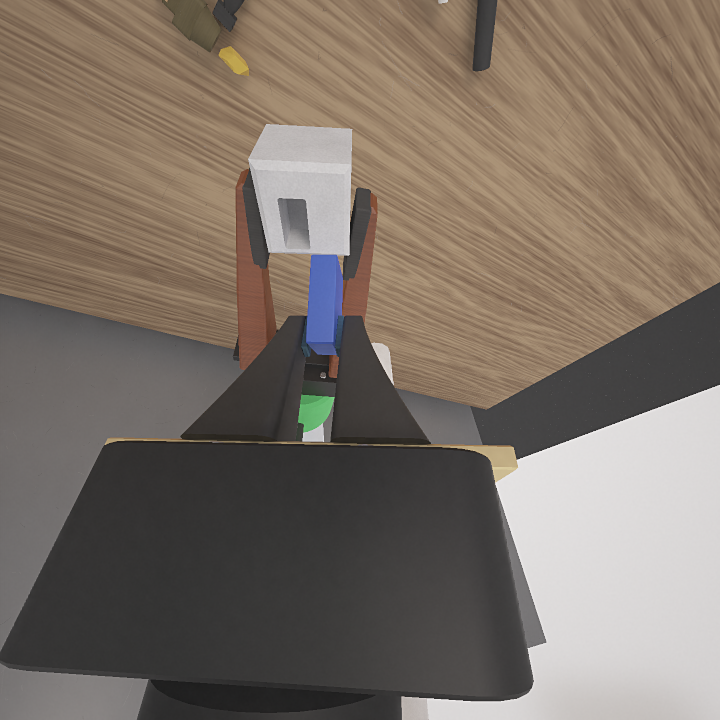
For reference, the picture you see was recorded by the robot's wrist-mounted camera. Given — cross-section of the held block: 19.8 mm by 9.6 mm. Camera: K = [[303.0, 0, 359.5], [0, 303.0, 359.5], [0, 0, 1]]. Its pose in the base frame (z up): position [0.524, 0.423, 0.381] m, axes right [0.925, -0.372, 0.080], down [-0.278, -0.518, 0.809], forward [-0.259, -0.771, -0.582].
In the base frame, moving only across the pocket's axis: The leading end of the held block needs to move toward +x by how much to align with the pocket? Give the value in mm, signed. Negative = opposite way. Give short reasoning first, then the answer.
Move to the right ≈ -14.9 mm, along [0.80, -0.60, 0.07]
Move further from the camera ≈ -6.6 mm, along [-0.60, -0.80, -0.01]
x: -14.9 × 0.8 + -6.6 × -0.6 = -8.0 mm
Final answer: -8.0
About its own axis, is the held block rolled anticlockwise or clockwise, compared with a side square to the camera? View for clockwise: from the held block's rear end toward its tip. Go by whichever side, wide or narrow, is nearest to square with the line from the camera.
anticlockwise
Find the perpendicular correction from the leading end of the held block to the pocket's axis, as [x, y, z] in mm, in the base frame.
[-7.9, 14.2, -1.1]
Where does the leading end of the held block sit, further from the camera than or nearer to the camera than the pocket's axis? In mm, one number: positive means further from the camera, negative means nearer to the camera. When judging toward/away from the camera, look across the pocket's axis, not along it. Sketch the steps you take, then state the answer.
Tip at (328, 267), pocket at (295, 225)
Gap along the axis ≈ 12.0 mm
Pushed straight in, it lands at (329, 249)
Its miss has a component of 14.9 px further from the camera
Scale that way ≈ 2.25 px/mm
Offset = 14.9 / 2.25 = 6.6 mm
Final answer: 6.6
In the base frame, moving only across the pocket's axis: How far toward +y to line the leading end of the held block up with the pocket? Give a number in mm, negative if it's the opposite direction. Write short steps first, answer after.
Move to the right ≈ -14.9 mm, along [0.80, -0.60, 0.07]
Move further from the camera ≈ -6.6 mm, along [-0.60, -0.80, -0.01]
y: -14.9 × -0.6 + -6.6 × -0.8 = 14.2 mm
Final answer: 14.2
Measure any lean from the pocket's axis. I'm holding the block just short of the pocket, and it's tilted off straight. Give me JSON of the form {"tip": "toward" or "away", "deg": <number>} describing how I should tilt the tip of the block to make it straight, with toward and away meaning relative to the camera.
{"tip": "away", "deg": 26}
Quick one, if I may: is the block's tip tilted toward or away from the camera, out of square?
Toward
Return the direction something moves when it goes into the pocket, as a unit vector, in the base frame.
[0.06, -0.04, -1.00]
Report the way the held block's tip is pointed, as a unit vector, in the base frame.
[0.25, 0.36, -0.90]
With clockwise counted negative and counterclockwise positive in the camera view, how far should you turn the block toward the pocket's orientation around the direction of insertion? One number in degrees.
-6°
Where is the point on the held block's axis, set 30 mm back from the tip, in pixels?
(324, 341)
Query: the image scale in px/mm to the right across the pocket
2.7
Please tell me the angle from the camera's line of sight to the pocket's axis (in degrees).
31 deg
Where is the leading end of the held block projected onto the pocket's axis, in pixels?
(291, 243)
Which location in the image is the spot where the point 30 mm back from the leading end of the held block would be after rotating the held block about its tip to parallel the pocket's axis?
(323, 323)
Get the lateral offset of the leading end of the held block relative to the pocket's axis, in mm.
16.3 mm
